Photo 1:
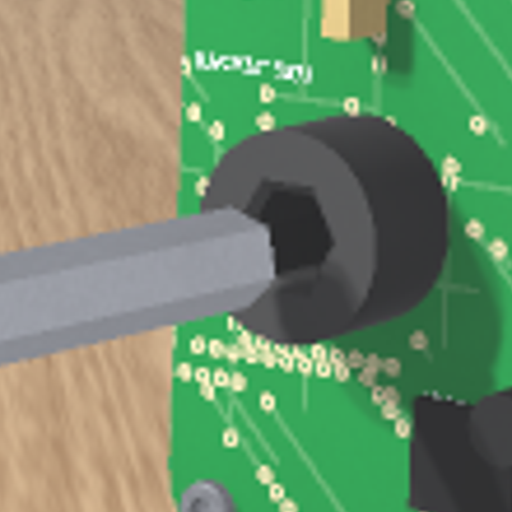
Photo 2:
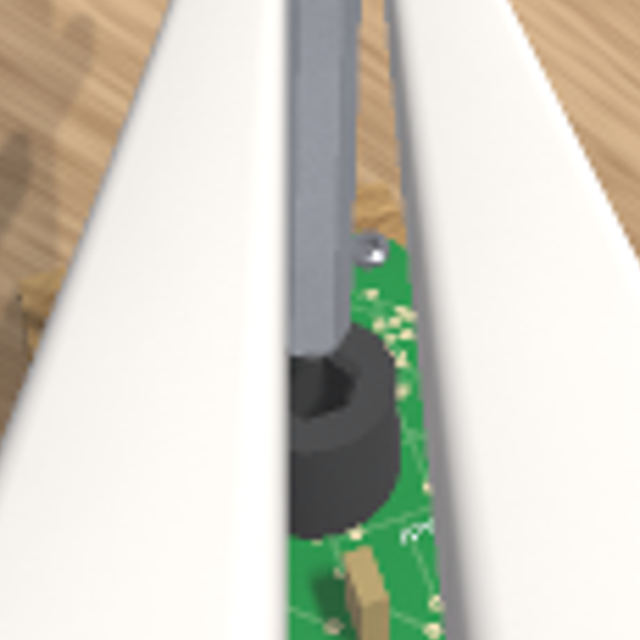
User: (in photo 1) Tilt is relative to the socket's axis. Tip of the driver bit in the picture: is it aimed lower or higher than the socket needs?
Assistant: lower
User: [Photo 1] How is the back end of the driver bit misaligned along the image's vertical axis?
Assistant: Tilted up
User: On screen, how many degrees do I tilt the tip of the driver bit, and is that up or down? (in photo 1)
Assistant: 2°, up
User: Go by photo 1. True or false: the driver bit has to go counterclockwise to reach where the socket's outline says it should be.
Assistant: True.
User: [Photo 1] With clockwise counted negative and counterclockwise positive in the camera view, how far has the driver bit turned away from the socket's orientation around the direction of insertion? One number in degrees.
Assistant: -15°
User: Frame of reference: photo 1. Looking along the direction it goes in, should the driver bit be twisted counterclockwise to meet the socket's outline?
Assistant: Yes.
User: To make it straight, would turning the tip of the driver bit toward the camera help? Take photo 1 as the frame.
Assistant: No
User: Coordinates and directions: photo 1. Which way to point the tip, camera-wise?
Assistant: Away from the camera.
